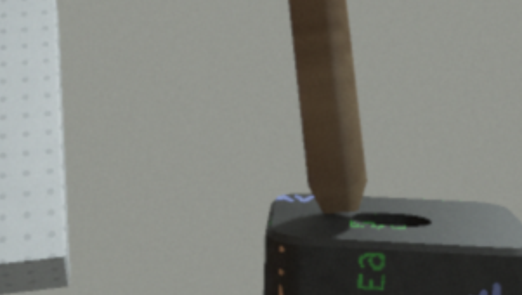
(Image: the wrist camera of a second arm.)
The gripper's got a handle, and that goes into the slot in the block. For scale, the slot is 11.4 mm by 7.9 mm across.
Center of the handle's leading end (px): (340, 211)
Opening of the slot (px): (391, 219)
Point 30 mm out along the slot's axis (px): (398, 10)
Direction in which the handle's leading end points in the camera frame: [0.10, 0.99, -0.12]
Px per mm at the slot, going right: 7.1
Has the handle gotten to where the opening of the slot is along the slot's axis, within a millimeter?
Yes
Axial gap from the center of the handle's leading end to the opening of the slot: 0.6 mm
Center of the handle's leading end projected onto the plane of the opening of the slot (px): (340, 215)
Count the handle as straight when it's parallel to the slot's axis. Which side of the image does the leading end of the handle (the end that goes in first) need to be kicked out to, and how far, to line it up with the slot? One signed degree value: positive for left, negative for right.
8.5°
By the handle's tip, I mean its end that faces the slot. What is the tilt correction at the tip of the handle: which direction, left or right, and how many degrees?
Left, 8.5°
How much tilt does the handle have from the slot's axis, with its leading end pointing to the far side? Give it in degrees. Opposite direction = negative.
-6.5
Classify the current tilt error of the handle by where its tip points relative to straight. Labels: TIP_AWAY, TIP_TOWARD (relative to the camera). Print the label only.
TIP_TOWARD
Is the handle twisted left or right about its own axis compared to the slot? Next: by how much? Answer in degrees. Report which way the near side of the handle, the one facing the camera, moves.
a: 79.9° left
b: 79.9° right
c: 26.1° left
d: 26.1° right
c
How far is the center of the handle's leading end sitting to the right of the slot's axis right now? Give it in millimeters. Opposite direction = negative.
-7.4
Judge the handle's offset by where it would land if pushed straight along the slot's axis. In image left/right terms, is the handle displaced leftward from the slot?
Yes
